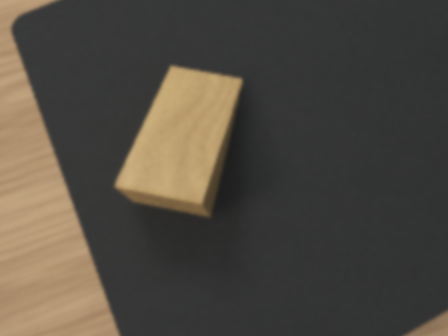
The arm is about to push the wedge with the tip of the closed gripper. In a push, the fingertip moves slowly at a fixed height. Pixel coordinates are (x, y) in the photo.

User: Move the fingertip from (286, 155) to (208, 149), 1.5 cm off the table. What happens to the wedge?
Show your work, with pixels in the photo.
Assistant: In the photo, it goes mostly left.
The center of mass is at (181, 151).
The push's line passes through the center of mass.
Pushing left, through the center of mass, slides it with almost no turn.
Answer: It slides along with almost no turn.
